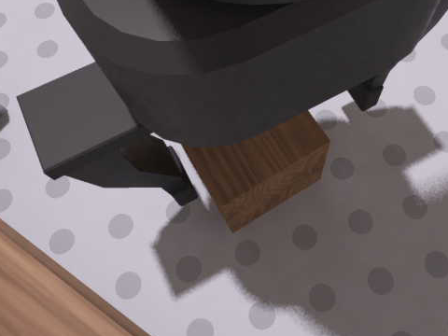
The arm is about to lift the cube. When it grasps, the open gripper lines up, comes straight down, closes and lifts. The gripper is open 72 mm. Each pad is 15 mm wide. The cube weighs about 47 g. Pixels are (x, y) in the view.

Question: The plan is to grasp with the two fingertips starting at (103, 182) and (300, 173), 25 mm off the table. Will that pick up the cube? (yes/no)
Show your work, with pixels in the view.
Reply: Way in: a finger hits the cube at (321, 132).
Answer: no
